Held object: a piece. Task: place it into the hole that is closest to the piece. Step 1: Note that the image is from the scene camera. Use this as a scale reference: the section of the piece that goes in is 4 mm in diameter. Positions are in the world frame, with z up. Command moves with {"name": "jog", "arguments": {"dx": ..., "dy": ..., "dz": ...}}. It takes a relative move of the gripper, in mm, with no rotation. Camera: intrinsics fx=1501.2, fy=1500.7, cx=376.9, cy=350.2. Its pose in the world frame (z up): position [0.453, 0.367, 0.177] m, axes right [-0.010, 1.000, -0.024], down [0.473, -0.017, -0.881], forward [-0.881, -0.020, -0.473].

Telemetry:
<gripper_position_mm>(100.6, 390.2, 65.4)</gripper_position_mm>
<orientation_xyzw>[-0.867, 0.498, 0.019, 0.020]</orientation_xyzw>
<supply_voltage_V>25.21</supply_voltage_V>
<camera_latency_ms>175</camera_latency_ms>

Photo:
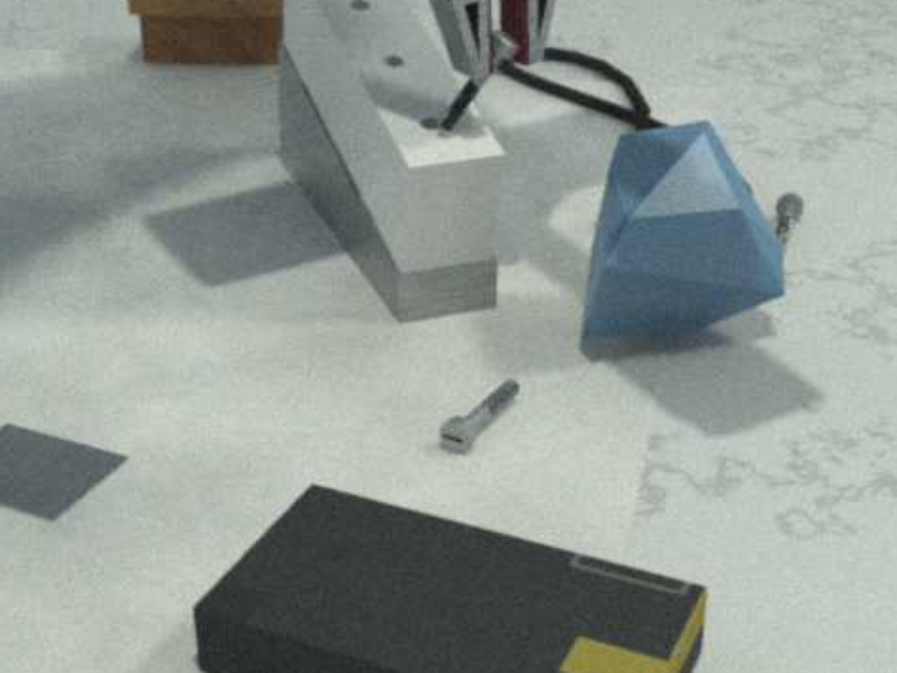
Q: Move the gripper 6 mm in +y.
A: {"name": "jog", "arguments": {"dx": 0.0, "dy": 6.0, "dz": 0.0}}
